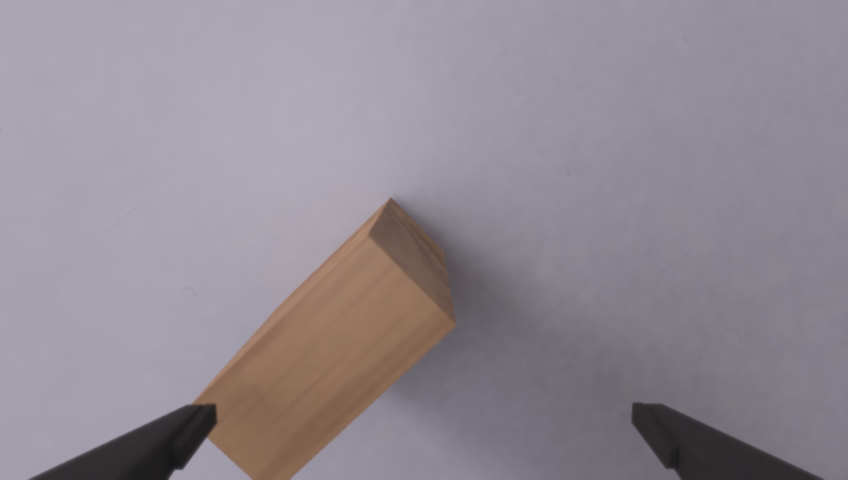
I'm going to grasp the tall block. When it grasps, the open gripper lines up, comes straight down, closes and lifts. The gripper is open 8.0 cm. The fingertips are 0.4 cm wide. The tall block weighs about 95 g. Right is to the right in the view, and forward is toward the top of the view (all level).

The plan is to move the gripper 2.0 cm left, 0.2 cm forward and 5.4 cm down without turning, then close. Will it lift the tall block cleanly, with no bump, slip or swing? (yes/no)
yes

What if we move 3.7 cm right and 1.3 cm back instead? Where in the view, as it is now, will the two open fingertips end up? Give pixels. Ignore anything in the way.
(409, 474) and (816, 473)

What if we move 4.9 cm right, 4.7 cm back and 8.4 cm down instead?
(449, 438) and (685, 438)

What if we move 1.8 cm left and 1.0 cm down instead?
(147, 391) and (528, 390)

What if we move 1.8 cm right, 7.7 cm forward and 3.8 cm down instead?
(329, 34) and (670, 33)

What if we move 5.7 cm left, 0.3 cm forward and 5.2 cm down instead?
(71, 322) and (360, 321)

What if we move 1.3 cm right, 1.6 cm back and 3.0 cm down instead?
(315, 421) and (641, 420)

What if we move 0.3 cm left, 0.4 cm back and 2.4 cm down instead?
(237, 387) and (581, 386)
